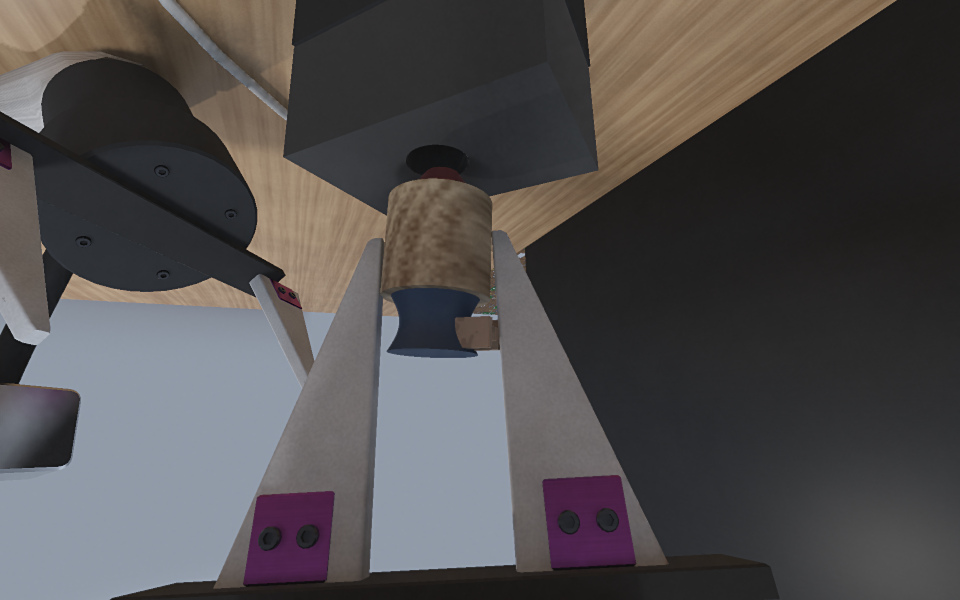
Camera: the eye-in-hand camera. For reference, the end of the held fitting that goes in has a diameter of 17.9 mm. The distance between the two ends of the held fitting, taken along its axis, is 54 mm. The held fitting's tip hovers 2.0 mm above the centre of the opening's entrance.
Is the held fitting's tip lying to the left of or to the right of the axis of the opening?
right
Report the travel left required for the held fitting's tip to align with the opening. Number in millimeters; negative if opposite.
+1.4
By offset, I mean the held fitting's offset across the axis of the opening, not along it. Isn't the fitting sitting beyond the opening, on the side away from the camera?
Yes
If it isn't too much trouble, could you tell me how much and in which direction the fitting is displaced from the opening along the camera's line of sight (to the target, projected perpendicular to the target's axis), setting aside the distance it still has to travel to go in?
4.0 mm away from the camera
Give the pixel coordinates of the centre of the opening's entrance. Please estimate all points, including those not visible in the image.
(437,162)
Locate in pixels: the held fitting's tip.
(442,175)
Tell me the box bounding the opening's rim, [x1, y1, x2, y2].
[406, 145, 468, 177]
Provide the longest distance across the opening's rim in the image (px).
61 px
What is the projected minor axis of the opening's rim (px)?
32 px
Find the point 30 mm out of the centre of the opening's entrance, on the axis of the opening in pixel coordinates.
(437,259)
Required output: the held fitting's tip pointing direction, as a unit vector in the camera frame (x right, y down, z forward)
[0.03, -0.97, 0.24]
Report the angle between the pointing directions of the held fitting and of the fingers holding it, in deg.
13.1 deg
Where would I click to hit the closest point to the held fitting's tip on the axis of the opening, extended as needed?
(437,168)
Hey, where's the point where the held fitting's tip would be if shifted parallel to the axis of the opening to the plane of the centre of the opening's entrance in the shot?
(442,169)
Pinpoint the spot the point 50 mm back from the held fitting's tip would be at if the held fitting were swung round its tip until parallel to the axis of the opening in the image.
(442,340)
